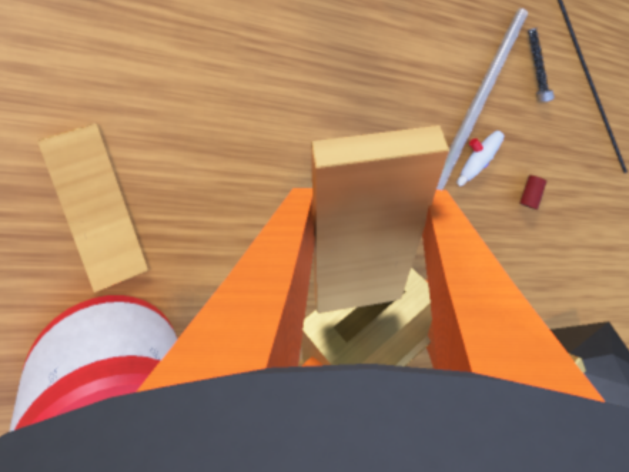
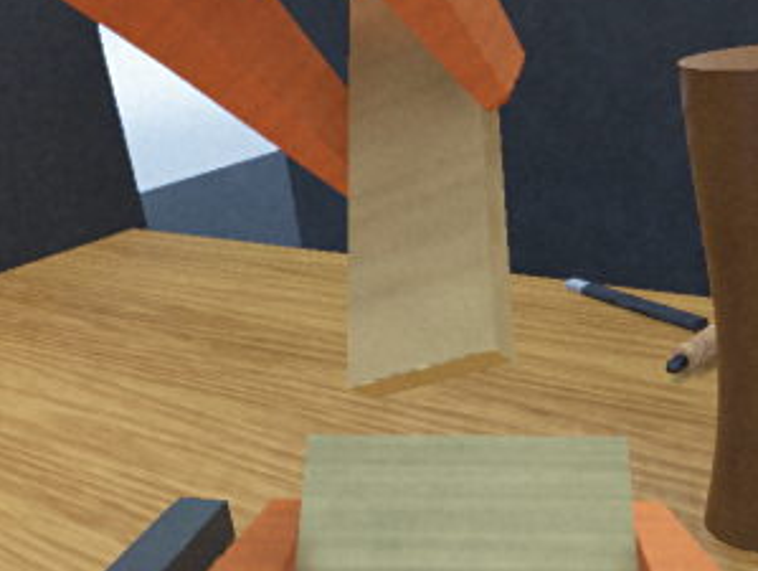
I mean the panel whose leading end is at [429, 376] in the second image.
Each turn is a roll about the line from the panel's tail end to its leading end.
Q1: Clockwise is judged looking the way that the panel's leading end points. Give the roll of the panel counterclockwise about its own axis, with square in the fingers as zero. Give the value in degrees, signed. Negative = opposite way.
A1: 12
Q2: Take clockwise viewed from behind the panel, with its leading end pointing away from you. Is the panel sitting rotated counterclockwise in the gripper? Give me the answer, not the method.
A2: Yes
